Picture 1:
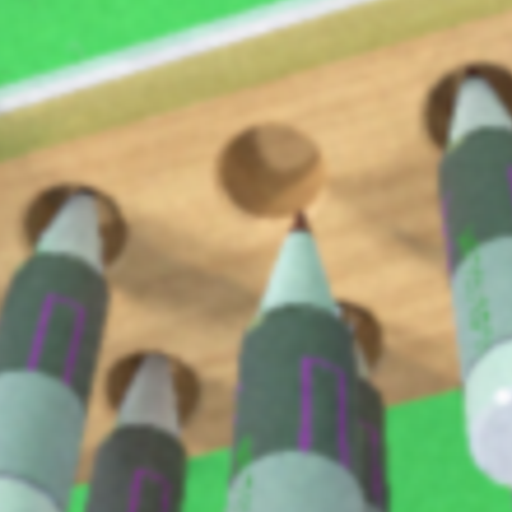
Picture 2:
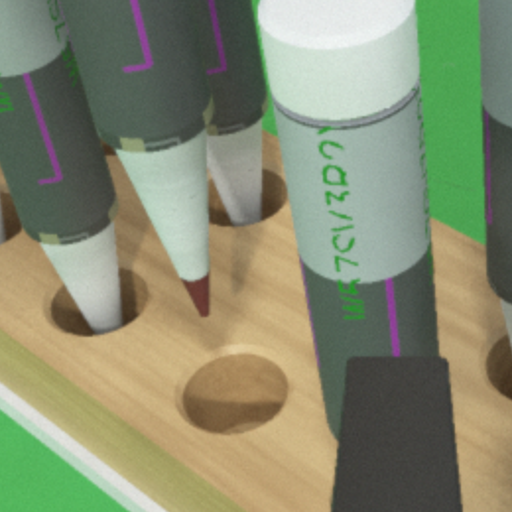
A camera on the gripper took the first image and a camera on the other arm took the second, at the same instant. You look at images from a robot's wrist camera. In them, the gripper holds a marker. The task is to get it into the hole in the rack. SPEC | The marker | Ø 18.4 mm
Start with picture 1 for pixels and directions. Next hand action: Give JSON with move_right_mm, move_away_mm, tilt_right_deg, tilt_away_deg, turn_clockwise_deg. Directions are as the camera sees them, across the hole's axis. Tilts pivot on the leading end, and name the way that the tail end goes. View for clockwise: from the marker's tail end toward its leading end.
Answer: {"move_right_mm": -5.4, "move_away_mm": 0.7, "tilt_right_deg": 0, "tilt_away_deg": 0, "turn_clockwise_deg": 0}
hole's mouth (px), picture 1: [272, 176]
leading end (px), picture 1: [300, 214]
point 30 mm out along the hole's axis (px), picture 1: [267, 260]
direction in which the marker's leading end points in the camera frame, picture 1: [0.00, -0.60, 0.80]
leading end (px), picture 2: [204, 313]
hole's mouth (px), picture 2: [234, 388]
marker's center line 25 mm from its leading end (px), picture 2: [177, 206]
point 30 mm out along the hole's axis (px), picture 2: [205, 269]
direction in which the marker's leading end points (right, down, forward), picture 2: [0.09, 0.67, 0.73]
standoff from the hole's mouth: 15.2 mm
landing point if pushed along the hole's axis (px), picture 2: [219, 371]
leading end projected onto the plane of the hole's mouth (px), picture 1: [301, 174]
